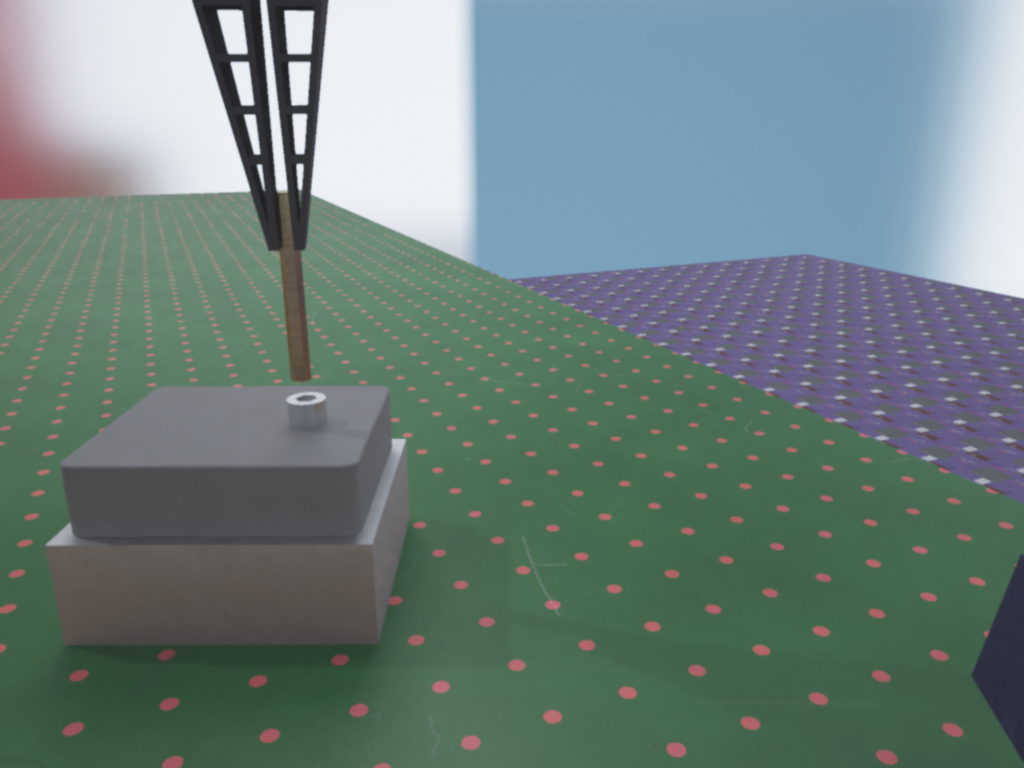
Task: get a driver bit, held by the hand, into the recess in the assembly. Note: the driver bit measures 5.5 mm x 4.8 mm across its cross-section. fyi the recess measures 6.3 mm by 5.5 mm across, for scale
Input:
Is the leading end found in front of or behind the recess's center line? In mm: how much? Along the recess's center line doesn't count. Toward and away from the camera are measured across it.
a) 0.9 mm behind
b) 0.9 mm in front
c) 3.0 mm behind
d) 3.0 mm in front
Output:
d

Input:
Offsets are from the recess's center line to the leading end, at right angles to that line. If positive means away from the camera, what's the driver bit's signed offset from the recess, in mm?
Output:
-3.0 mm

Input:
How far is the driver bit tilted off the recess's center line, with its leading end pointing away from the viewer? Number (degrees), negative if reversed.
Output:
0

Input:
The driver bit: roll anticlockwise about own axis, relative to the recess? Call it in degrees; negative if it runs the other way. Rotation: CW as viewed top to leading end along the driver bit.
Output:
7

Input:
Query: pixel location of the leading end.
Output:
(301, 380)

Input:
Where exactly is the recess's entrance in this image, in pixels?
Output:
(306, 398)

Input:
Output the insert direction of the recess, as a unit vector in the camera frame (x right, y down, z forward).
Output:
[0.00, 0.95, 0.30]

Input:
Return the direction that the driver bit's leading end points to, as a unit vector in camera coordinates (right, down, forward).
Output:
[0.00, 0.95, 0.31]

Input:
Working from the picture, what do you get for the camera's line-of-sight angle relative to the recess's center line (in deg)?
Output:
71

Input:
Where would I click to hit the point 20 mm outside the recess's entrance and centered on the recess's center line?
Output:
(300, 329)

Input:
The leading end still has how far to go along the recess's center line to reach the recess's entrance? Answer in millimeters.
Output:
6.4 mm

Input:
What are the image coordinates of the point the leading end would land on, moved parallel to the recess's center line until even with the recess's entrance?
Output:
(303, 402)
